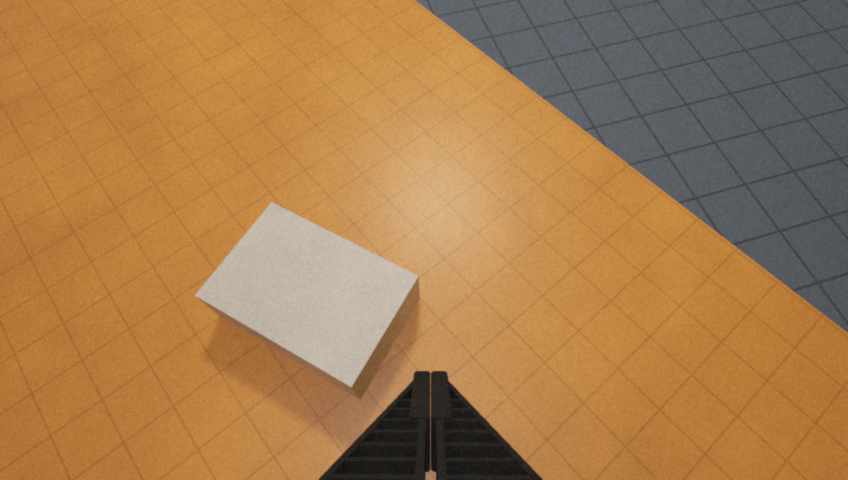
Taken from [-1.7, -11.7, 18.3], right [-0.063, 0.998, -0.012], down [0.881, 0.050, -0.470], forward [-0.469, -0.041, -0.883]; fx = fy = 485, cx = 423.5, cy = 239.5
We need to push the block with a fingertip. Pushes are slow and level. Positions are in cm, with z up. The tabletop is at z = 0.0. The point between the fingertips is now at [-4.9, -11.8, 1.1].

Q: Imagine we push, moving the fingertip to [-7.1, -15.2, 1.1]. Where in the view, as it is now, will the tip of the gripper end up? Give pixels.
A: [342, 324]

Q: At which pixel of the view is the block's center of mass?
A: [314, 297]

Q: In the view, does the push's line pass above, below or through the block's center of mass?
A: Through it

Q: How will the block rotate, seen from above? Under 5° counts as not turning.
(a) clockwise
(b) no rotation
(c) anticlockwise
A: b

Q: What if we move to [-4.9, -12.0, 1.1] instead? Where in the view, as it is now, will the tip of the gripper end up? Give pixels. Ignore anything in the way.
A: [426, 392]
